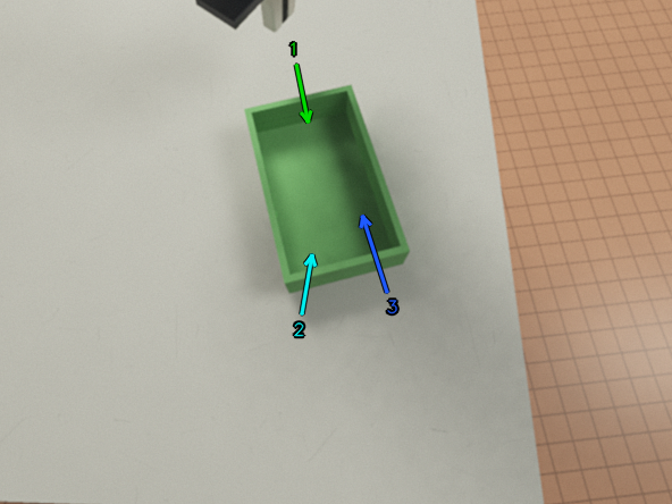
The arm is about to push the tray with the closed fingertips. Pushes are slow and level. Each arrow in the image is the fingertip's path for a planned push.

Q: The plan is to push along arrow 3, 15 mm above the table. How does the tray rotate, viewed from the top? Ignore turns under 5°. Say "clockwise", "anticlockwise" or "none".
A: anticlockwise
